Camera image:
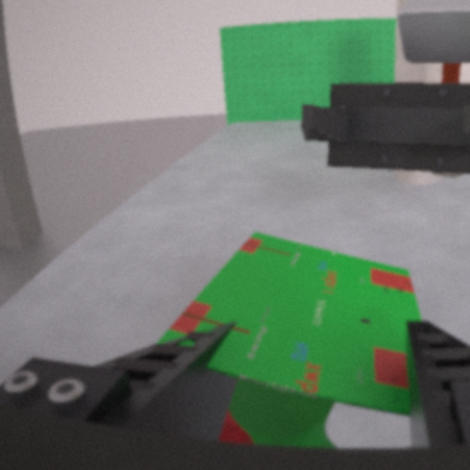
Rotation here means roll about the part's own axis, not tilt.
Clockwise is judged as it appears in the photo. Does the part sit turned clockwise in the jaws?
Yes
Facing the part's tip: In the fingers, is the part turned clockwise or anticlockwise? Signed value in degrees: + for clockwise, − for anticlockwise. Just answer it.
-16
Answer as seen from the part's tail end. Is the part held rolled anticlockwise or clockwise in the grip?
Clockwise
